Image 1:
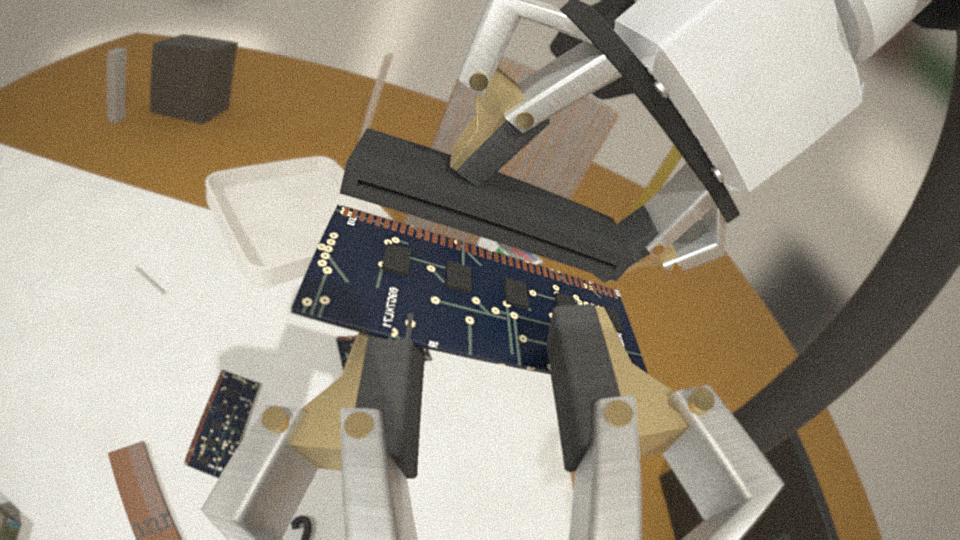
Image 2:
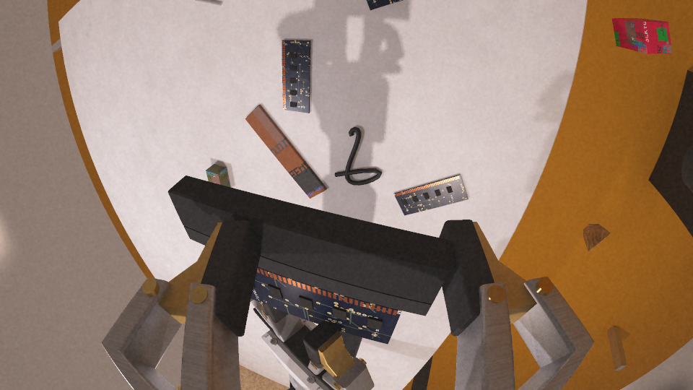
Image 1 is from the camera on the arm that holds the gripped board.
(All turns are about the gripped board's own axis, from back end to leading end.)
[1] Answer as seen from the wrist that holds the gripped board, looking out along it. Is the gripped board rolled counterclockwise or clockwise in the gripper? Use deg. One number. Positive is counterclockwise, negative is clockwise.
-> -25
